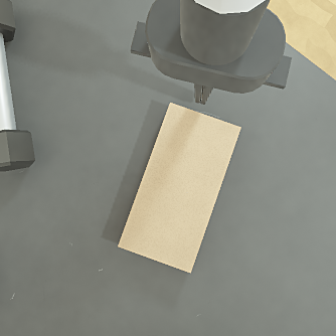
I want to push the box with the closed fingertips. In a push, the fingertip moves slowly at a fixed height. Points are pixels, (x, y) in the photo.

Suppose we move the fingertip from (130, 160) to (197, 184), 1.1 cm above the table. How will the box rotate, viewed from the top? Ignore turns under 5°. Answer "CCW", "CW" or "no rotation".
CW
